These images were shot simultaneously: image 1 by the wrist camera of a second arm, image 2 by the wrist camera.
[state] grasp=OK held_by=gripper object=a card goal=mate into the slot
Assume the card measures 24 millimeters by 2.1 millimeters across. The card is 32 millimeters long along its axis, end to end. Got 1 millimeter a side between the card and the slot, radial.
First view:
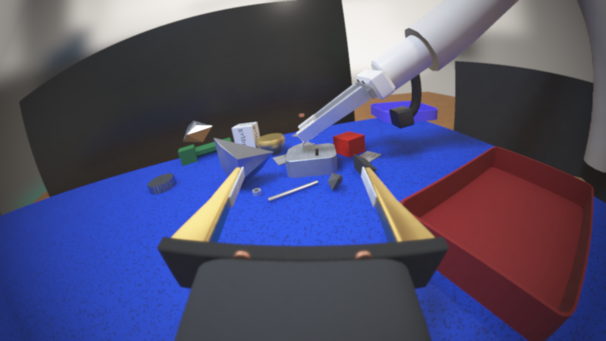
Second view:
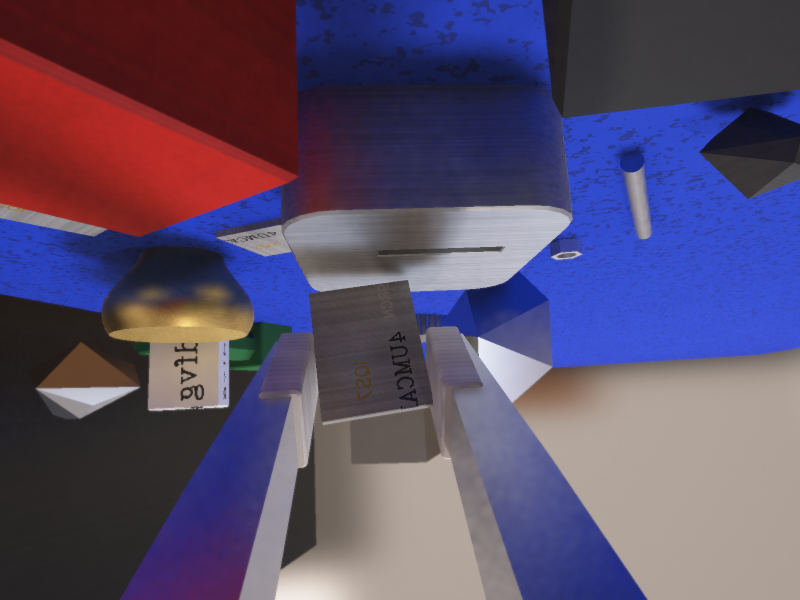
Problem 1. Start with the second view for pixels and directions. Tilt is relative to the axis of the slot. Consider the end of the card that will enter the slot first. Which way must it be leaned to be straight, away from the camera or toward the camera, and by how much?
Toward the camera, 19°
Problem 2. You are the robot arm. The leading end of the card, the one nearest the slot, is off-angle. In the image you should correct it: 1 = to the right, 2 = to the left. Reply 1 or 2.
1
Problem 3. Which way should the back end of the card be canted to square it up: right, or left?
It should be canted left.
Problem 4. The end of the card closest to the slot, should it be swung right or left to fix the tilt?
It should be swung right.
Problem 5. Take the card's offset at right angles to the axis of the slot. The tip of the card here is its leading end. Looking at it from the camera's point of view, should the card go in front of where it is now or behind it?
front
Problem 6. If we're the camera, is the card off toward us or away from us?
away from us
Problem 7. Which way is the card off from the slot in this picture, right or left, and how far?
Left, 18.7 mm
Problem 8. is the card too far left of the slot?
yes
